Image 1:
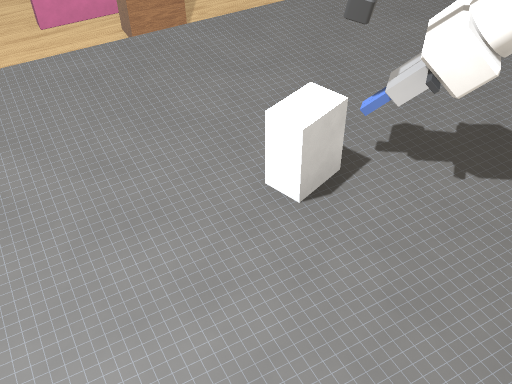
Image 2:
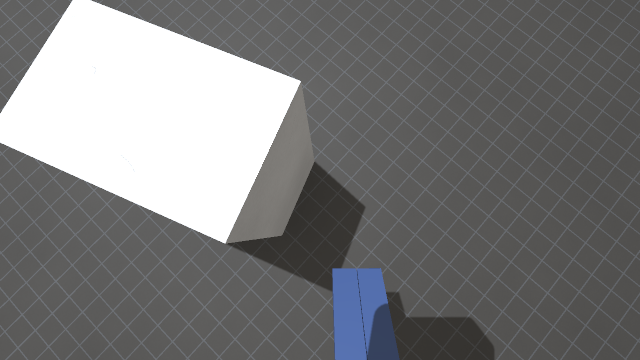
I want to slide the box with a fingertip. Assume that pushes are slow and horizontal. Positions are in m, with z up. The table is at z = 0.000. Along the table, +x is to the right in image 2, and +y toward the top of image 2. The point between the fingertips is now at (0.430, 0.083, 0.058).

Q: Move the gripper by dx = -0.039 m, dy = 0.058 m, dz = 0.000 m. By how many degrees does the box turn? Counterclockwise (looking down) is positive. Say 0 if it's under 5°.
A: 14
